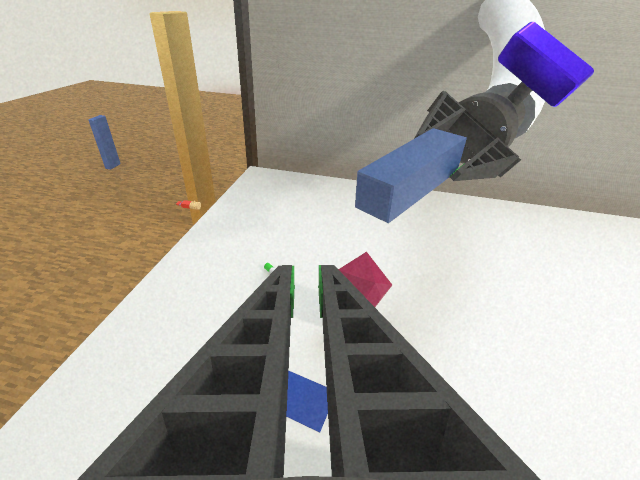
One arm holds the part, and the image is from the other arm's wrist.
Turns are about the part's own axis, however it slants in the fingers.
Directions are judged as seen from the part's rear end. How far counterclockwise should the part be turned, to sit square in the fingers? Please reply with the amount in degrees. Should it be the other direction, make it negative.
27.1
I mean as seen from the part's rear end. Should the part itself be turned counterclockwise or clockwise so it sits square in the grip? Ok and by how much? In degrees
Counterclockwise, 27.1°
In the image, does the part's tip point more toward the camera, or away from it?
Toward
